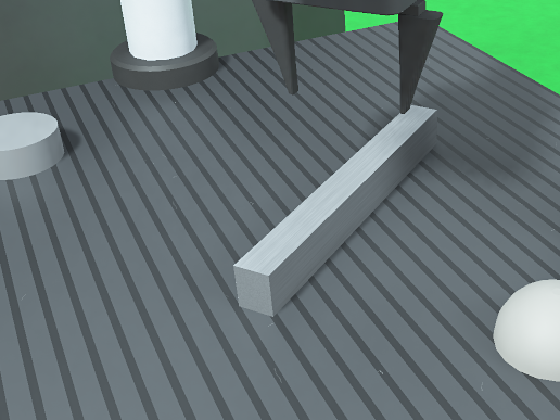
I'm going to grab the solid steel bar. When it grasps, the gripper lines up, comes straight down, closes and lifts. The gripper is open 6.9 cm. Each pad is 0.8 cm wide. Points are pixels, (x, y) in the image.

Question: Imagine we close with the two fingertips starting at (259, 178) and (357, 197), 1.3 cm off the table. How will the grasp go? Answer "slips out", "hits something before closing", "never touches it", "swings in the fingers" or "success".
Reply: hits something before closing
